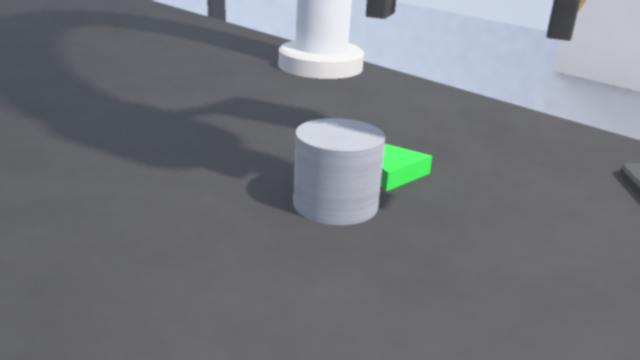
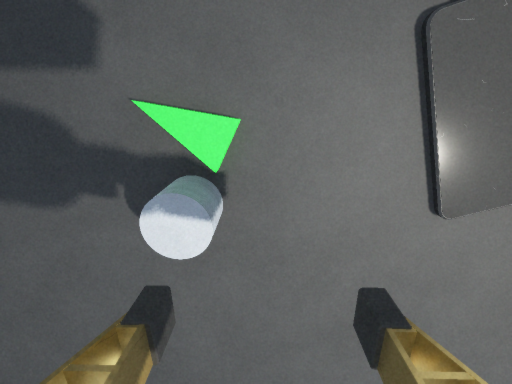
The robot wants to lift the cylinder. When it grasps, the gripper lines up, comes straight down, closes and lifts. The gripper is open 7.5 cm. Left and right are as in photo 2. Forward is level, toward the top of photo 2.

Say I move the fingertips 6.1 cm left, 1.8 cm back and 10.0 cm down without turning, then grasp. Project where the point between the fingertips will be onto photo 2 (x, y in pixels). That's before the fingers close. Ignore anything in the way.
[190, 228]

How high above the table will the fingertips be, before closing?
1.3 cm

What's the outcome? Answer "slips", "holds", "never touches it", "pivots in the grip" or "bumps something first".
holds

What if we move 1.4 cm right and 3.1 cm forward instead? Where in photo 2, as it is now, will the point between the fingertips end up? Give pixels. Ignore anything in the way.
[301, 241]

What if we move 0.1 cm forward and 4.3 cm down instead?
[263, 247]

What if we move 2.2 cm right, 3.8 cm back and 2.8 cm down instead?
[300, 321]

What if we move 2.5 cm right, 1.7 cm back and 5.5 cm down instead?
[300, 262]
